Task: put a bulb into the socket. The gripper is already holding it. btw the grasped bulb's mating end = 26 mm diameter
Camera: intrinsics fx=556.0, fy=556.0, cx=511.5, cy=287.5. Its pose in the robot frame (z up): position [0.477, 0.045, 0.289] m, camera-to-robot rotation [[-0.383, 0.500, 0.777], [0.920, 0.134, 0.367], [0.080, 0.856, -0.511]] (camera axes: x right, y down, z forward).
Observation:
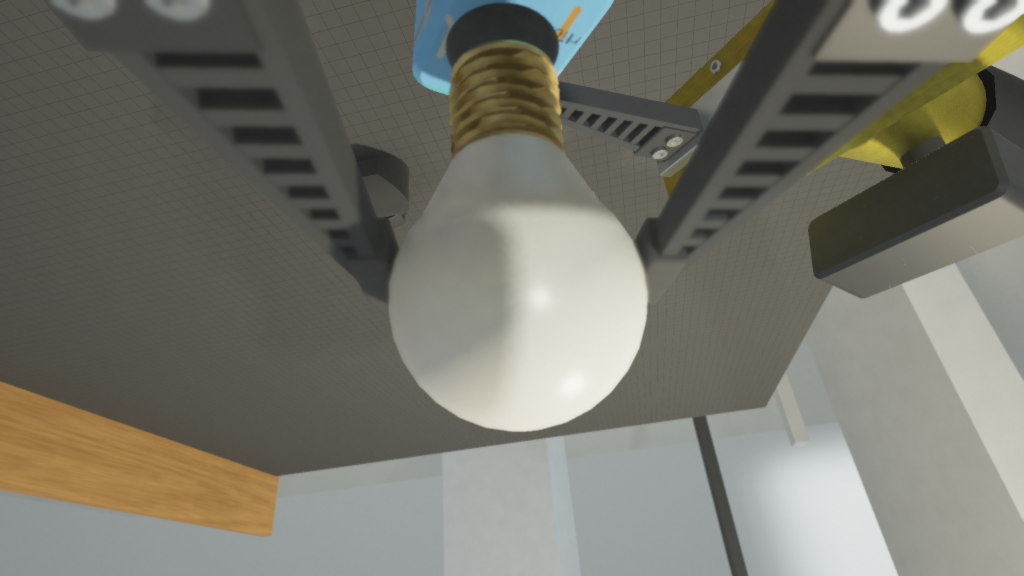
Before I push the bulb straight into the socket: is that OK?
No. Tilt the bulb's back end 2° left, pivoting on its leading end. Move the bulb 4 mm closer to the camera. Then guide it straight in.
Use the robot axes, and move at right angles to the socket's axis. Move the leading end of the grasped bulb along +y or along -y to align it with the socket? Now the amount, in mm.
-y, 1 mm
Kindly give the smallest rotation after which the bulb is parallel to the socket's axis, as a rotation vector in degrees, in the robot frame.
[2, 0, 0]
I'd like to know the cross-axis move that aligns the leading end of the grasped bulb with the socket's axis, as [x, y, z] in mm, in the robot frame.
[-3.3, -1.4, 0.5]
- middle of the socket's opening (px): (502, 51)
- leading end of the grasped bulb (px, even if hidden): (503, 79)
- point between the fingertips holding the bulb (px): (514, 284)
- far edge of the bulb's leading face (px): (503, 112)
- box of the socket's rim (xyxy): [445, 2, 558, 91]
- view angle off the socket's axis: 44°
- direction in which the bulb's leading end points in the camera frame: [-0.06, -0.92, 0.38]
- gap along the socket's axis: 5 mm
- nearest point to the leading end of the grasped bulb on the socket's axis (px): (502, 67)
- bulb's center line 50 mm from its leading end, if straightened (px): (506, 270)
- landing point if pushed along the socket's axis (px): (502, 62)
